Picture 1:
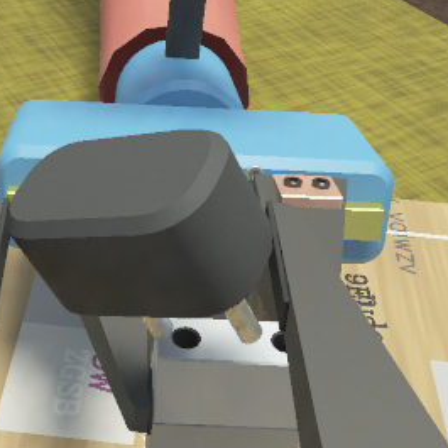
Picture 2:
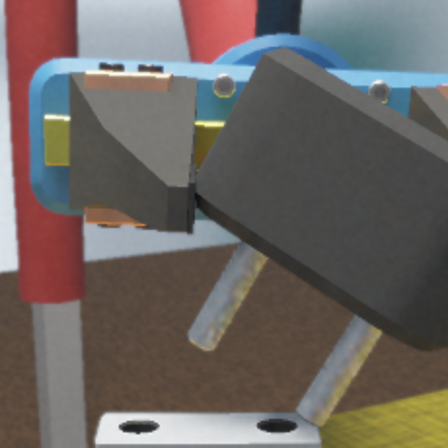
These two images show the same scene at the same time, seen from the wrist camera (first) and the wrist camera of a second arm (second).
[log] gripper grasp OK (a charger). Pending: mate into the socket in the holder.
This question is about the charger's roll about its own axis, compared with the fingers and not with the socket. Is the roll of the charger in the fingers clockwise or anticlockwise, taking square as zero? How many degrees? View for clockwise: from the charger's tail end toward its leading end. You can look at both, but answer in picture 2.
26° clockwise
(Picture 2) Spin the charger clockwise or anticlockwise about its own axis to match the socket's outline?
anticlockwise
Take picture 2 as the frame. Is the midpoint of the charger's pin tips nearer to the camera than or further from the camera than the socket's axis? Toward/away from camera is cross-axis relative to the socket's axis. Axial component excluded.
further
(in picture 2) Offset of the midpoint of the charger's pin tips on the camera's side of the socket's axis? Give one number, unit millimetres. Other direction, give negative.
-4.0
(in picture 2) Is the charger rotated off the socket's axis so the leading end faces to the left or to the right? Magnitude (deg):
29° left
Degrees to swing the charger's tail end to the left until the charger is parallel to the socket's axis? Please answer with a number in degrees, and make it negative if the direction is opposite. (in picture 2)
29
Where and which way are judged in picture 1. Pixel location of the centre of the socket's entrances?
[236, 339]
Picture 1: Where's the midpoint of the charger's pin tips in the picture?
[206, 334]
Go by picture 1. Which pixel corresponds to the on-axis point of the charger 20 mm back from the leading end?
[159, 259]
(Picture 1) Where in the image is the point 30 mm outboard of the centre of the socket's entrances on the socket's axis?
[256, 217]
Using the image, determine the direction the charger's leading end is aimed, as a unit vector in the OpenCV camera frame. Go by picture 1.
[0.45, 0.74, 0.50]
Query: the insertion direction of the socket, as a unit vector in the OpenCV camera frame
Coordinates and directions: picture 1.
[-0.05, 0.82, 0.57]
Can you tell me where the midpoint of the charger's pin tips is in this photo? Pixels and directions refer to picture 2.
[252, 381]
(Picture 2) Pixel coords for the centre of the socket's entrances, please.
[207, 426]
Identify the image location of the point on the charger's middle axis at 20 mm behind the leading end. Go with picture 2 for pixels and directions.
[327, 257]
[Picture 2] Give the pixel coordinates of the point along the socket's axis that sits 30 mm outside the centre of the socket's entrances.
[206, 206]
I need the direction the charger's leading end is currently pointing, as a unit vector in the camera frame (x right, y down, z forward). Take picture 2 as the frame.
[-0.49, 0.82, 0.30]
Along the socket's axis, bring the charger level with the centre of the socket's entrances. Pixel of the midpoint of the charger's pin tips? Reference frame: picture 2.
[252, 416]
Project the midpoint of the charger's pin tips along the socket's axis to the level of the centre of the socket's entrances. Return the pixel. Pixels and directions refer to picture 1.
[204, 353]
